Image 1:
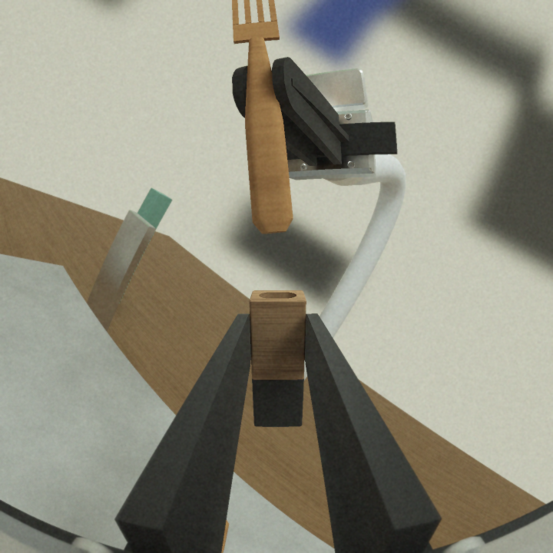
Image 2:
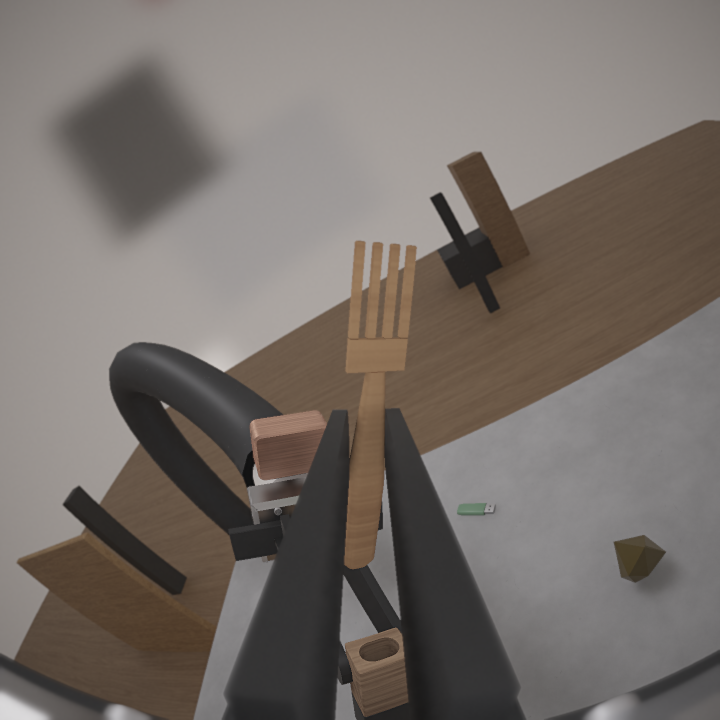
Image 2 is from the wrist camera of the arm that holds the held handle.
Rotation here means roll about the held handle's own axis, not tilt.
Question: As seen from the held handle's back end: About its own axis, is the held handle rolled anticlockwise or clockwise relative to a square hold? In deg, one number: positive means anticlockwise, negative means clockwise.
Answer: 21.2
